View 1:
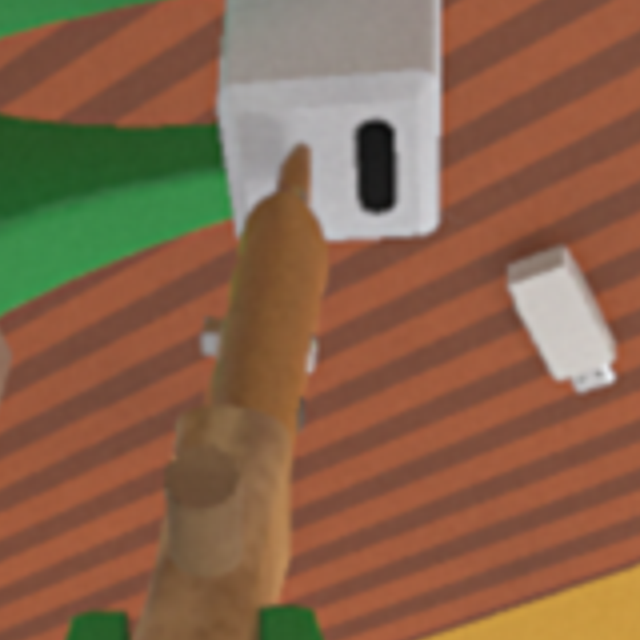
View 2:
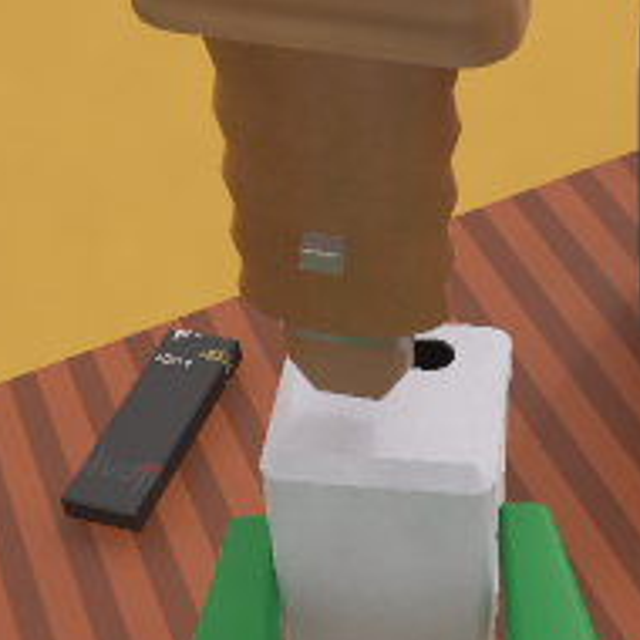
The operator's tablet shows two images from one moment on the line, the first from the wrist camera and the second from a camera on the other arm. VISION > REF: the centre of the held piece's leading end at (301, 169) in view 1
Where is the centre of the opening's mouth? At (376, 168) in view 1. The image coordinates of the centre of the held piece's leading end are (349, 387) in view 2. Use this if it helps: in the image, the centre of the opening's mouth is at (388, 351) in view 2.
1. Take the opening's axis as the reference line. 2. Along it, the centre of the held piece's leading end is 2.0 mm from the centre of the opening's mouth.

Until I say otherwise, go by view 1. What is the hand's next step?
Swing the held piece's rear end 6° right and 2° to the near side, pivoting on its tip. Twist it 6° counterclockwise, as seen from its rear end. Move the held piece 7.0 mm right and 1.7 mm to the far side. Then push it straight in.
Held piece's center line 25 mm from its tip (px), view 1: (258, 382)
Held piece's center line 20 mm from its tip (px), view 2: (339, 209)
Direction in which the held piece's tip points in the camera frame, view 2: [0.05, 0.48, 0.87]
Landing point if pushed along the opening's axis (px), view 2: (350, 404)
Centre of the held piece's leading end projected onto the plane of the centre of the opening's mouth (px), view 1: (302, 153)
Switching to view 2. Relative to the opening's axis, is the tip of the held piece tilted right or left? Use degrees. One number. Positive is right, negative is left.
-1
